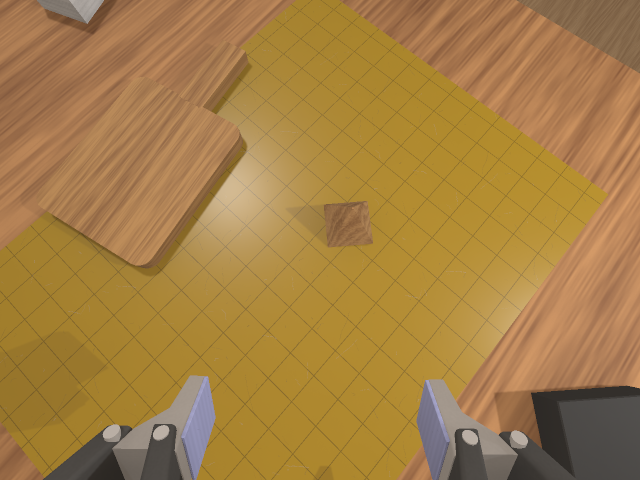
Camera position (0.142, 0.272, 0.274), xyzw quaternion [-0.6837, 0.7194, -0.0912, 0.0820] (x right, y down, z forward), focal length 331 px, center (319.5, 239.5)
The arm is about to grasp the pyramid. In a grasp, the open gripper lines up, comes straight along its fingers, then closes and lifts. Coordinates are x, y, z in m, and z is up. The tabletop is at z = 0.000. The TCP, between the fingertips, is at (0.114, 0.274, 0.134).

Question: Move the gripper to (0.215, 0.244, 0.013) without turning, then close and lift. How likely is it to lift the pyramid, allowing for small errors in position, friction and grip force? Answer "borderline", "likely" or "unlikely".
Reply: unlikely

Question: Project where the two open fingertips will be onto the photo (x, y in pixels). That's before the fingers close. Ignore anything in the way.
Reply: (298, 229) and (396, 230)

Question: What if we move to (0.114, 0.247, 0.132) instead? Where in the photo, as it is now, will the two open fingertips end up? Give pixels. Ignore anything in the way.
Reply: (282, 392) and (486, 395)

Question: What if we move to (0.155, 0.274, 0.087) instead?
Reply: (240, 298) and (385, 301)

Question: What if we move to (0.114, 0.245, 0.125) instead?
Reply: (287, 388) and (481, 391)

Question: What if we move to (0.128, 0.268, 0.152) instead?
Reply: (215, 364) and (447, 367)

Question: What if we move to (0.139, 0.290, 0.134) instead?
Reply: (173, 333) and (372, 336)

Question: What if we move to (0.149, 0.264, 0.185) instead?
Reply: (194, 294) and (497, 299)
